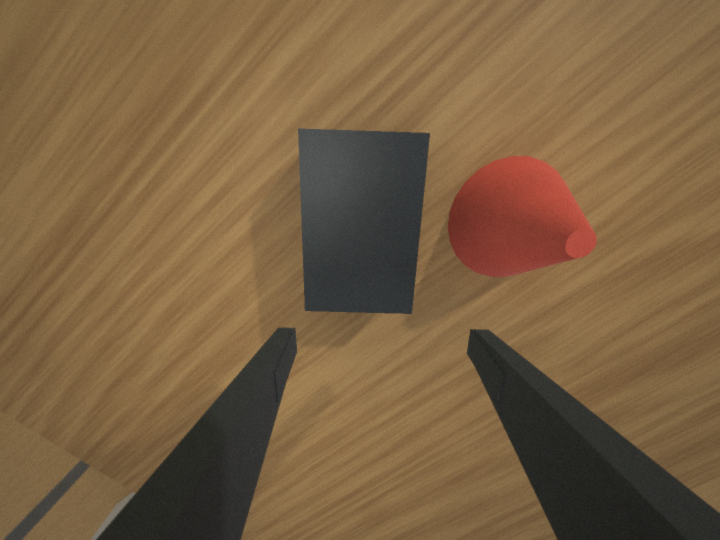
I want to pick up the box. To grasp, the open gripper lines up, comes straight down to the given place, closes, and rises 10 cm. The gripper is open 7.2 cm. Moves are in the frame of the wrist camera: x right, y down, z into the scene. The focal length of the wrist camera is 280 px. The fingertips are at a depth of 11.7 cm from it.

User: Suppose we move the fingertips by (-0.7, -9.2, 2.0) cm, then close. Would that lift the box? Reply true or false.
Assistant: true

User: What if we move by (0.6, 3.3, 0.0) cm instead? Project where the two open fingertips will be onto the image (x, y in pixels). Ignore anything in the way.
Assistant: (310, 419) and (481, 420)

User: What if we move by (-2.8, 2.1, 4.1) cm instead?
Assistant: (263, 359) and (390, 360)
